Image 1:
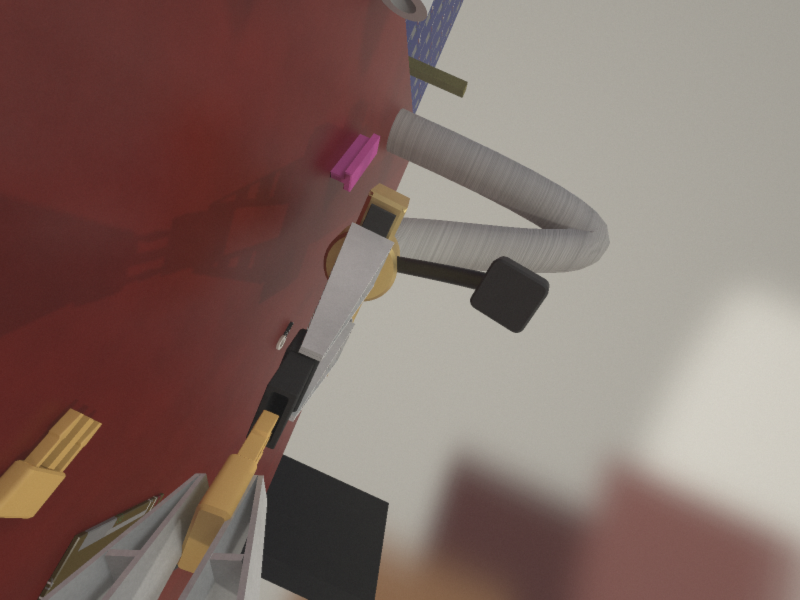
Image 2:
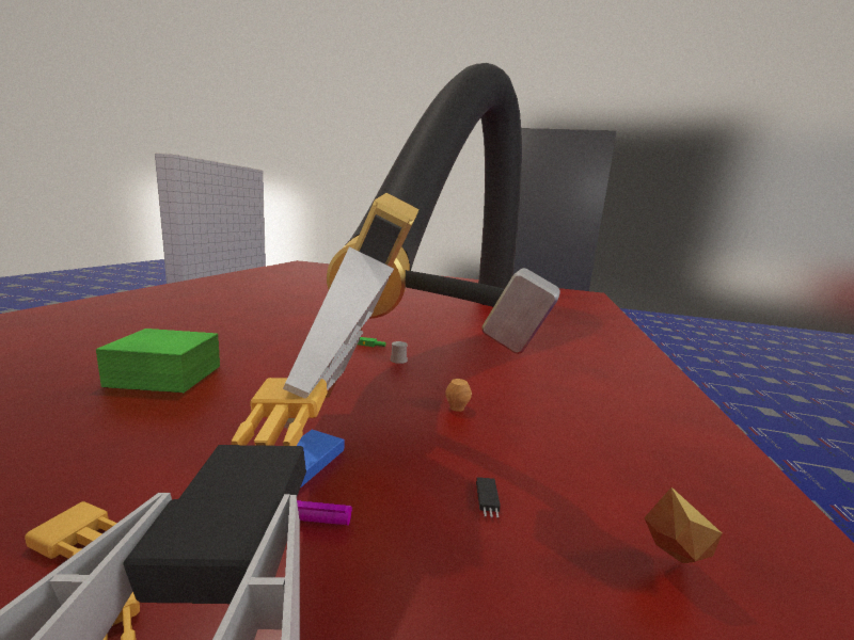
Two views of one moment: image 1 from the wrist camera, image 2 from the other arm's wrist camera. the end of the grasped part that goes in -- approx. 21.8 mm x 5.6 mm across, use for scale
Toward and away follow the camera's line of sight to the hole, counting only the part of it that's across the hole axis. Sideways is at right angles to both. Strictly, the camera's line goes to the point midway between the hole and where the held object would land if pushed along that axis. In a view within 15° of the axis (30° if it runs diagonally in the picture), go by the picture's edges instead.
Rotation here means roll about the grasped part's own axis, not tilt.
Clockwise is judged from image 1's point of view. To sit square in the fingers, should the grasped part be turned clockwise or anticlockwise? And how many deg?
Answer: 26 degrees anticlockwise

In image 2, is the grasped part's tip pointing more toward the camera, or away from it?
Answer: Toward

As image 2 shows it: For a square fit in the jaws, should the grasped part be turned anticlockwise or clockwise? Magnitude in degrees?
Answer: 26 degrees clockwise

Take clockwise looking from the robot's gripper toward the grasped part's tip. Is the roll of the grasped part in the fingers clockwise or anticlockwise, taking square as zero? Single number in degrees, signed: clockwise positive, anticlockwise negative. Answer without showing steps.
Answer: 26
